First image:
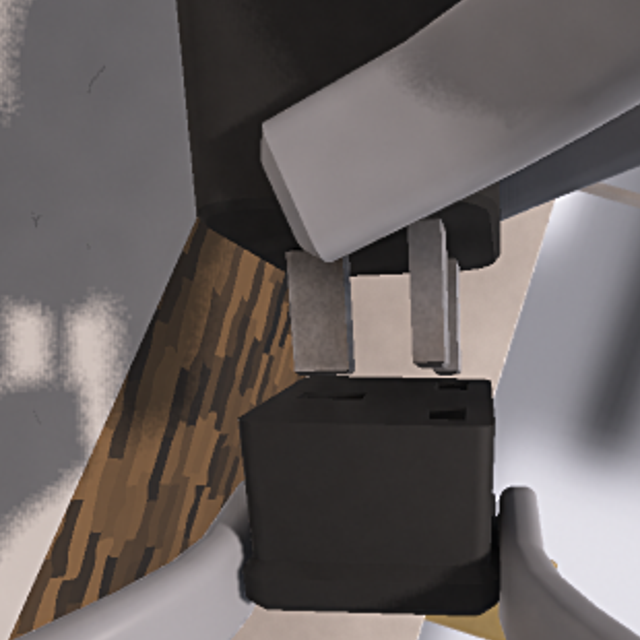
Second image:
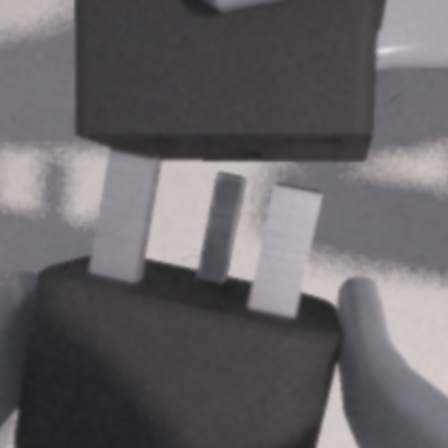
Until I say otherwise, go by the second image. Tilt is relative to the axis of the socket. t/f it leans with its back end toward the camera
false
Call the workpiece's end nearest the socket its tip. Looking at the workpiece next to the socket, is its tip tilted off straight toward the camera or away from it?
Its tip is tilted off toward the camera.
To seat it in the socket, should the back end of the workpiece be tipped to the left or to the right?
right
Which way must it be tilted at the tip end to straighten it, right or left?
left
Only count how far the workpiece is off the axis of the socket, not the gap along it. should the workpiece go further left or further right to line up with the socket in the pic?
further right
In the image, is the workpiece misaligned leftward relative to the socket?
Yes
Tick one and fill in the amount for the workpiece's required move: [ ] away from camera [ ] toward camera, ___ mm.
Toward camera, 1.6 mm
